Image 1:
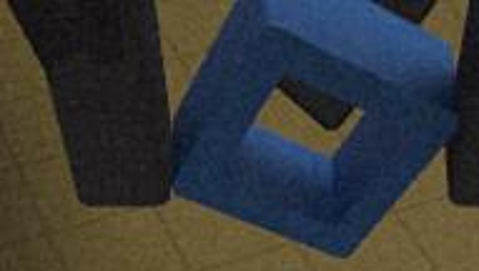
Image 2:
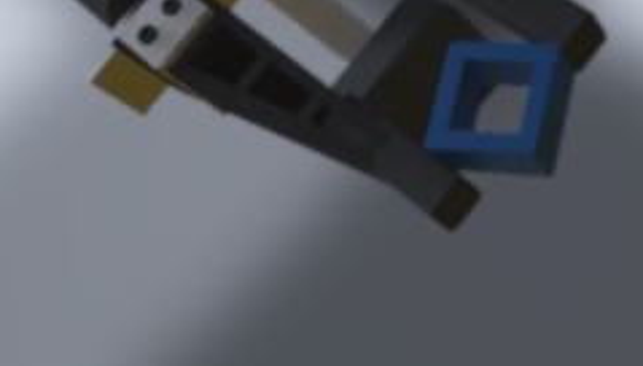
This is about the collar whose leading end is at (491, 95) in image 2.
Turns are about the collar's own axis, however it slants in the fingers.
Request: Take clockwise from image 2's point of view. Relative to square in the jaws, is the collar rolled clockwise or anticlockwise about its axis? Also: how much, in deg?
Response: anticlockwise, 29.1°
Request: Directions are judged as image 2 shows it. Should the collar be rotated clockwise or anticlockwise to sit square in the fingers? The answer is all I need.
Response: clockwise
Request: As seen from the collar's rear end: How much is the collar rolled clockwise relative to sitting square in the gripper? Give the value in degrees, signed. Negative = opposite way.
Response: +29.1
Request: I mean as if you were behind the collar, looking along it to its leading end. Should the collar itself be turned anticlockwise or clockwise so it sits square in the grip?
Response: anticlockwise
